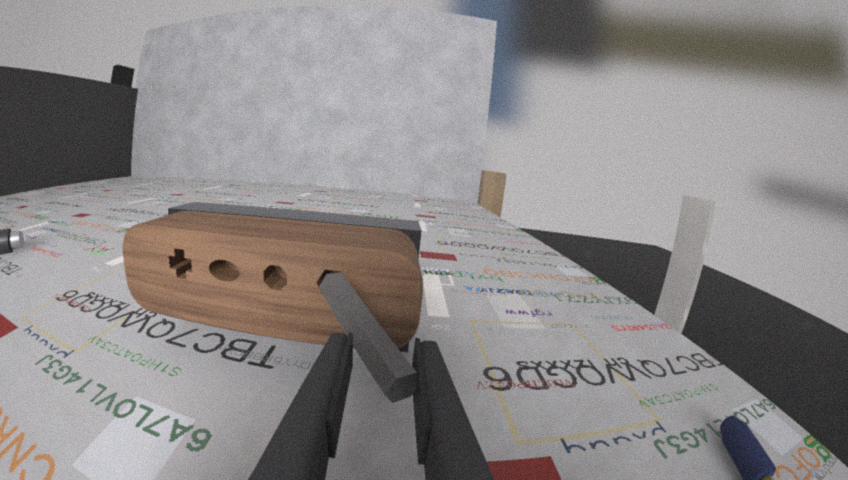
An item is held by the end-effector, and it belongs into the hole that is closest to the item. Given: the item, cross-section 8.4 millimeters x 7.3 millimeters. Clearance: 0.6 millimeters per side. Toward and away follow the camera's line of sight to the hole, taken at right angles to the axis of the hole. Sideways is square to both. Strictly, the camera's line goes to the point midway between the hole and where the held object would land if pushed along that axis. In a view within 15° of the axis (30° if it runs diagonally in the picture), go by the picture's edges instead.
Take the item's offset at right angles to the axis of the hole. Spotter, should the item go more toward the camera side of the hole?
No
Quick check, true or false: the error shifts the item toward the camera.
True
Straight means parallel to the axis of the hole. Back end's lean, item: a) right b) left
a
